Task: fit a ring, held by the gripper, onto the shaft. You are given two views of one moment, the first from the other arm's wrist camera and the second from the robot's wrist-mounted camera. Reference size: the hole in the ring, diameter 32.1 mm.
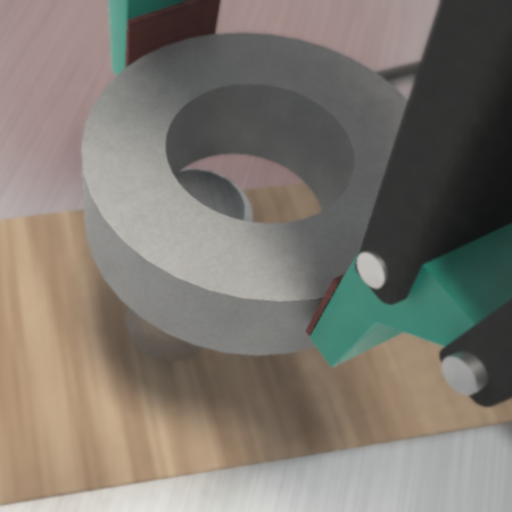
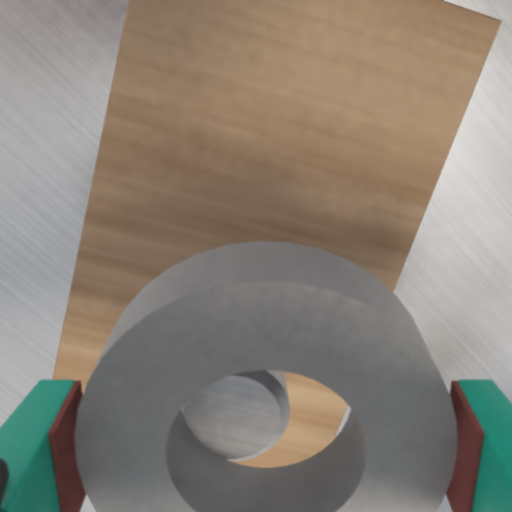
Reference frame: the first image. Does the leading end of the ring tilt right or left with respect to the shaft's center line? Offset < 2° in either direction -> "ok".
Right

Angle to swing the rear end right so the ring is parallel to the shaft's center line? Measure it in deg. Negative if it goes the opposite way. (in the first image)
2
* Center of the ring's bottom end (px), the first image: (240, 215)
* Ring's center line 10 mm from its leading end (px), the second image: (266, 427)

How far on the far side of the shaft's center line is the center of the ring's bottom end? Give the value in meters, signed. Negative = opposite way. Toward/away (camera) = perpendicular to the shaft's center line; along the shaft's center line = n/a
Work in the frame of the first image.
-0.001

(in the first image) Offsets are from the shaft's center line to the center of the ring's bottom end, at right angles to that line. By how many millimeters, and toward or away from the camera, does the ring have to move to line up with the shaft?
1 mm away from the camera.
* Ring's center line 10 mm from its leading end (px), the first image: (250, 181)
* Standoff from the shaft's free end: 0.002 m
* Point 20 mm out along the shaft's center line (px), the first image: (215, 136)
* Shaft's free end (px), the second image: (231, 418)
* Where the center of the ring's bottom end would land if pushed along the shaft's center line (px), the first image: (239, 220)
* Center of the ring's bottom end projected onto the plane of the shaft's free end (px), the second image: (265, 392)
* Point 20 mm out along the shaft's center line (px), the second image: (231, 485)
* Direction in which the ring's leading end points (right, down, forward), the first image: [0.01, 0.51, 0.86]
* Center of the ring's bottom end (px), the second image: (266, 397)
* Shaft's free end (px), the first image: (198, 206)
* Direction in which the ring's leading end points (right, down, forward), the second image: [0.00, -0.41, 0.91]

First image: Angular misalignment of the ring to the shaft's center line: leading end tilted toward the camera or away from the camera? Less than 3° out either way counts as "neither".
neither

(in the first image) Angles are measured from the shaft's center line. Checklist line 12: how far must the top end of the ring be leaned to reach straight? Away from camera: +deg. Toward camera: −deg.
-2°
